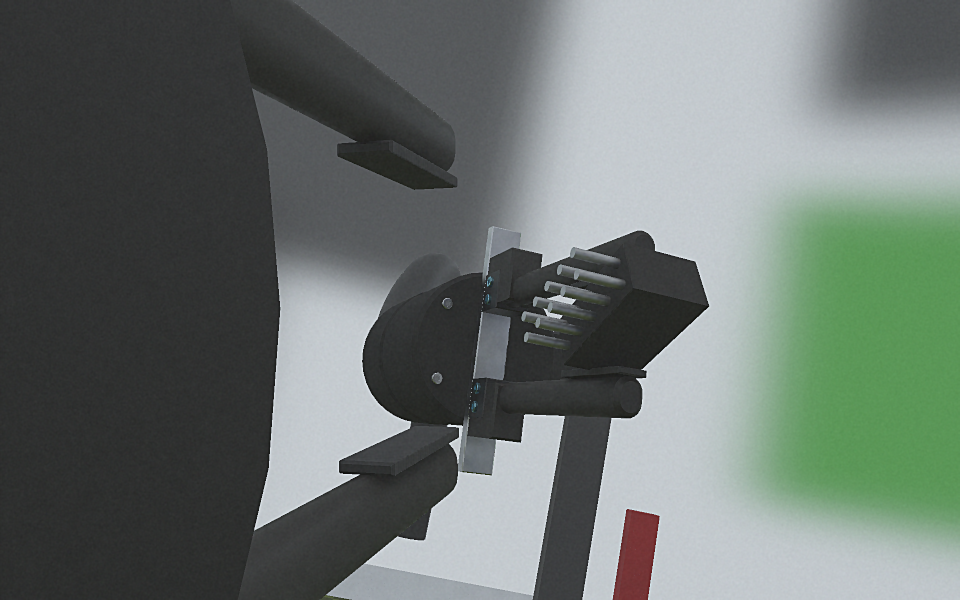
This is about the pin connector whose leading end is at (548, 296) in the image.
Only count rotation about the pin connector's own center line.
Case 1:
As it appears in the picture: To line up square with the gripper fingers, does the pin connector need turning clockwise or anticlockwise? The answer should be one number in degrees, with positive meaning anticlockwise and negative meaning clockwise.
-29
